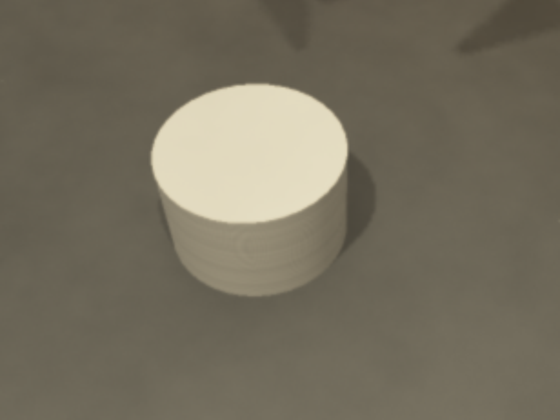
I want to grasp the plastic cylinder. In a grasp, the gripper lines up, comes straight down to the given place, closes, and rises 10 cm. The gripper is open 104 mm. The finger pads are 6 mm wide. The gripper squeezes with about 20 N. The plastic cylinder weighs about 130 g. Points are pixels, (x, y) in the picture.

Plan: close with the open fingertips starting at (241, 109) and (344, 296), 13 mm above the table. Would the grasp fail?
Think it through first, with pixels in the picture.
Way in: clear.
The fingers overlap it by 28 mm from their tips.
Width at the pads: 63 mm
Once gripped, the pads press on it about 15° from head-on.
Weight: about 130 g
Center of mass: (255, 189), 12 mm horizontally from the middle of where it's gripped
The pads can hold that.
Answer: No
